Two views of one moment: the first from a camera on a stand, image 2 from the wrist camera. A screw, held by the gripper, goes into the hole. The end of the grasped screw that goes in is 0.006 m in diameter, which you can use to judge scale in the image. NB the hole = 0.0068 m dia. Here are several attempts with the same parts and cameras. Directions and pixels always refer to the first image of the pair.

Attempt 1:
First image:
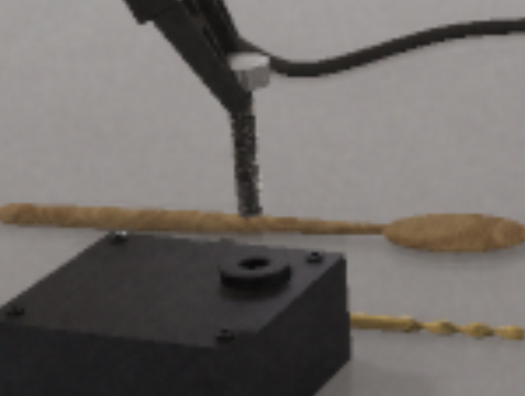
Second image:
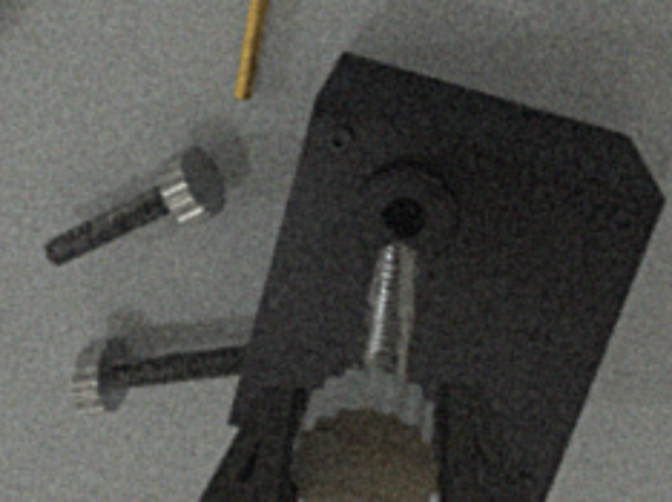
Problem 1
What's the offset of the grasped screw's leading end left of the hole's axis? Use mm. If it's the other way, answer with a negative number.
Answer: 0.0
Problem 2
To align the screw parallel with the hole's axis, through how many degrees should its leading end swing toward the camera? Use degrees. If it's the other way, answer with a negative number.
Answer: 0
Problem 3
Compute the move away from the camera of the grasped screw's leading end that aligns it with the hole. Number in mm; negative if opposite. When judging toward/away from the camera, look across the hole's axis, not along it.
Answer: 0.0
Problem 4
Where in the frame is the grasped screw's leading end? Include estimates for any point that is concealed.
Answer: (250, 214)
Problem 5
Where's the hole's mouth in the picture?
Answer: (254, 263)
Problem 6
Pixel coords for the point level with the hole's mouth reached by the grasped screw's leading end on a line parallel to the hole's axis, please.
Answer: (254, 263)

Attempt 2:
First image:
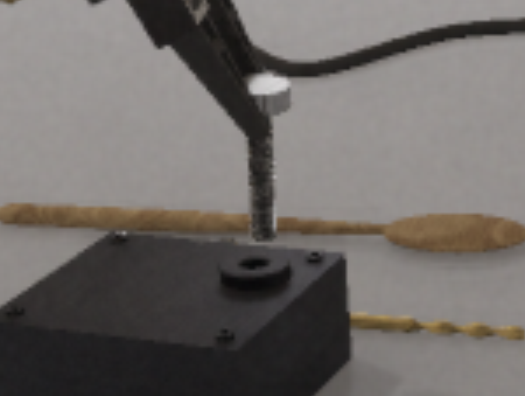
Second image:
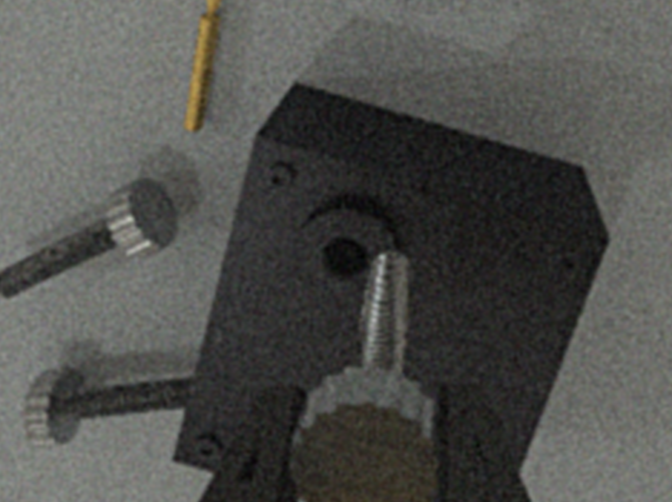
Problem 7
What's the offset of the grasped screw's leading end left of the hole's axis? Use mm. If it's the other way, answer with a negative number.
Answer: -2.6
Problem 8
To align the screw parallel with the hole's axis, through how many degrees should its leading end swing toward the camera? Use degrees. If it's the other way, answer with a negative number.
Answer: +2
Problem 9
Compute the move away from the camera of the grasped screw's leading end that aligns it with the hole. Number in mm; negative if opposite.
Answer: +8.9
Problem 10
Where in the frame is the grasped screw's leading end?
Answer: (264, 237)
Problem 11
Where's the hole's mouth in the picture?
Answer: (254, 263)
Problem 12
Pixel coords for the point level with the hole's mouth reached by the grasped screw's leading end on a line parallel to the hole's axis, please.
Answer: (267, 275)

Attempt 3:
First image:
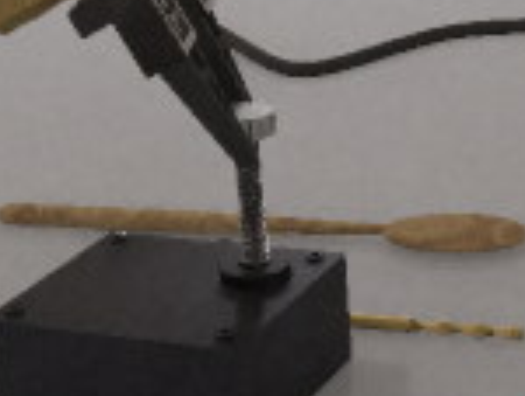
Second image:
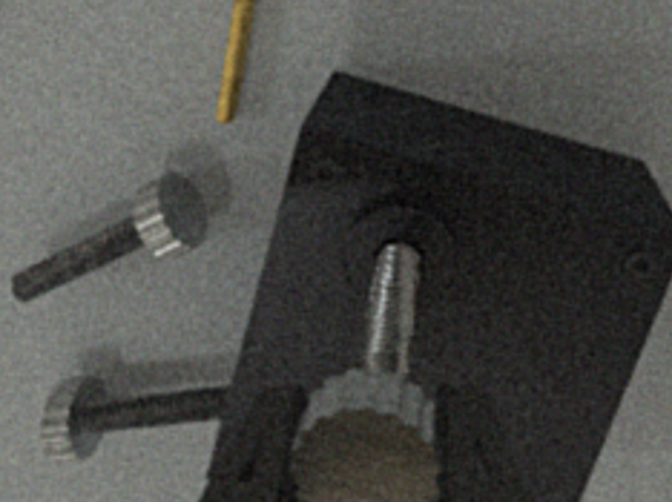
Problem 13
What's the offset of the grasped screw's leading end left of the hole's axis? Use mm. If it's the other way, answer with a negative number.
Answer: -0.3
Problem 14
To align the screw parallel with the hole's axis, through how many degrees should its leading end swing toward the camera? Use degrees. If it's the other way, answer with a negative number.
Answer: 0
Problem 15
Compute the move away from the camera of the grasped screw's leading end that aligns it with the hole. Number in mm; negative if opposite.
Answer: 0.0
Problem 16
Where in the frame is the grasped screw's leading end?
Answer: (256, 260)
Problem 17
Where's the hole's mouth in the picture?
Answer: (254, 263)
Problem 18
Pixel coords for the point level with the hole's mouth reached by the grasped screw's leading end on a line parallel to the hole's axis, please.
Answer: (256, 262)

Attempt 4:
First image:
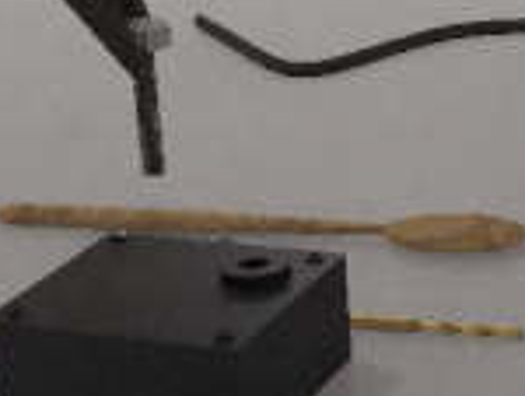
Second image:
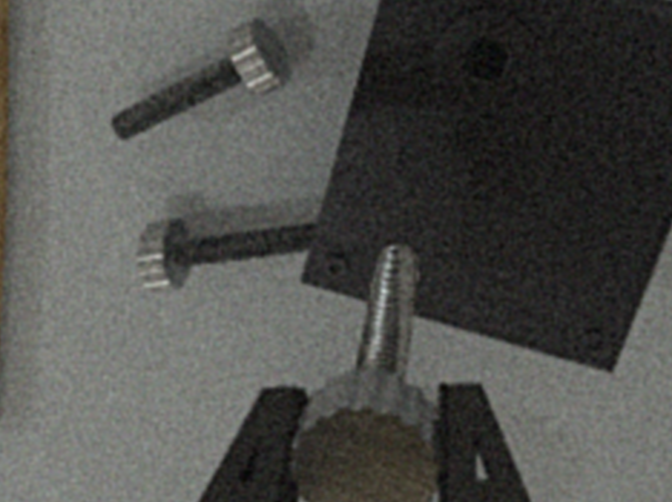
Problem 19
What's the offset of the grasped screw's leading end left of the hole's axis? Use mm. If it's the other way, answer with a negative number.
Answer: +21.4
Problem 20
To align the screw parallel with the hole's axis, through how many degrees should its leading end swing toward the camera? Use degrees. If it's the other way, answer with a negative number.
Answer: 0
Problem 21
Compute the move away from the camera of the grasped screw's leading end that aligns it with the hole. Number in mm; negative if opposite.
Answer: -17.7
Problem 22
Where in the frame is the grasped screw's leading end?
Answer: (154, 173)
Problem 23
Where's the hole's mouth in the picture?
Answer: (254, 263)
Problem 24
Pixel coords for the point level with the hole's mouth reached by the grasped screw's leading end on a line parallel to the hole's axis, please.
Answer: (161, 245)
